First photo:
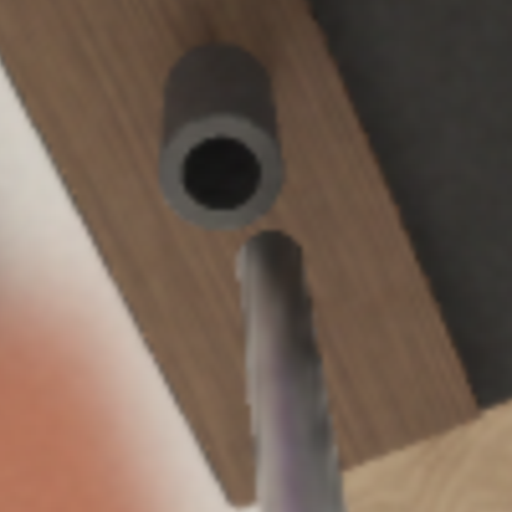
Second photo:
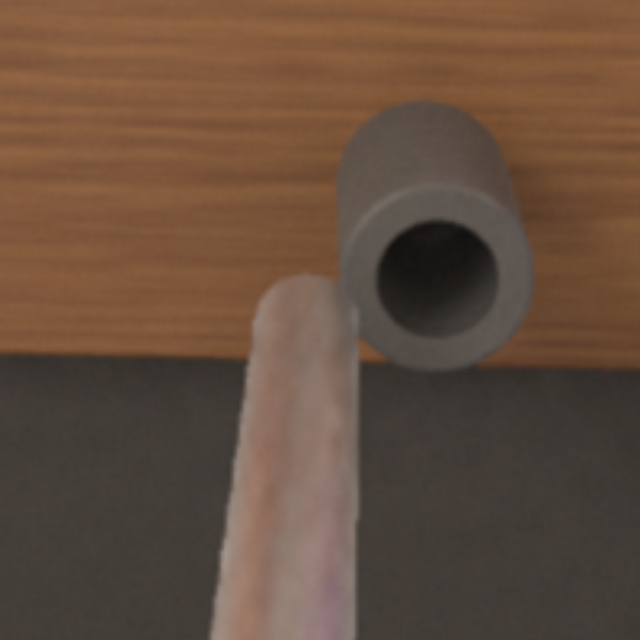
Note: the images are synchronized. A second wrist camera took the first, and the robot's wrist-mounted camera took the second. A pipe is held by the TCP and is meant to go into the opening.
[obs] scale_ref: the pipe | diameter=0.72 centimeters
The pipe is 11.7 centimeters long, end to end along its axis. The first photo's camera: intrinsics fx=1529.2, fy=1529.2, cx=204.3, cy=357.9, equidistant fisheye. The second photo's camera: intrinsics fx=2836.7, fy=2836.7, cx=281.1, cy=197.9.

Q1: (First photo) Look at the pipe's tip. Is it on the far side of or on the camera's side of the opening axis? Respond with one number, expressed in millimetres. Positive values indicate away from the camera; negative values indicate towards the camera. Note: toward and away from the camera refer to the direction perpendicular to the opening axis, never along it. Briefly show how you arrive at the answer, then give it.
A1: The first photo: tip at [271, 260], opening at [221, 174]
The second photo: tip at [306, 324], opening at [437, 279]
Let g be the gap along the axis, d the offset away from the first photo's camera, and s the offset to the right in the first photo
s ≈ 4.8 mm
In the first photo it looks 9.6 mm out along the axis: 0.35 g + 0.94 d - 0.04 s = 9.6
In the second photo it looks 1.6 mm out along the axis: 0.27 g - 0.49 d + 0.83 s = 1.6
Solving: g = 6.0 mm, d = 8.2 mm
Answer: 8.2
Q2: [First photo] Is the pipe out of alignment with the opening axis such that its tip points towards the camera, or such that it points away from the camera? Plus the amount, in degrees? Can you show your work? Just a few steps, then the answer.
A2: If it were straight, the pipe would be seen about 24° from end-on
It's seen about 25° from end-on
Its tail end leans 25 - 24 = 1° away from the camera, so its tip points towards the camera
Answer: 1° towards
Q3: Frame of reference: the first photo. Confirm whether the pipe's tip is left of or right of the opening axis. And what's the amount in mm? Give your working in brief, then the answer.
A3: Tip at [271, 260], opening at [221, 174]
Gap along the axis ≈ 6.2 mm
Pushed straight in, it lands at [268, 238]
Its miss has a component of 43.1 px right
Scale that way ≈ 8.98 px/mm
Offset = 43.1 / 8.98 = 4.8 mm
Answer: 4.8 mm right
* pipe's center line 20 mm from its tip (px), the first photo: [282, 346]
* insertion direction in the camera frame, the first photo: [0.00, -0.46, 0.89]
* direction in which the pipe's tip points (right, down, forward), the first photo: [-0.01, -0.47, 0.88]
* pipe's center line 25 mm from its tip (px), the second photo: [297, 440]
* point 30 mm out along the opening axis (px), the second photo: [458, 408]
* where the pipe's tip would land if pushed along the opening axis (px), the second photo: [307, 300]
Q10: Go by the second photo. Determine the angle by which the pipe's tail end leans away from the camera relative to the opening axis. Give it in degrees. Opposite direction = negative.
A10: 0
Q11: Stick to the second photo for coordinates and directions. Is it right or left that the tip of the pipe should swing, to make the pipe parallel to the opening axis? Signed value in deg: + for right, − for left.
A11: -1
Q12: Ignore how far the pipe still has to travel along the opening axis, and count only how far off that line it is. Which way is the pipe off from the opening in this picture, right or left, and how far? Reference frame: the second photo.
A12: Left, 9.4 mm
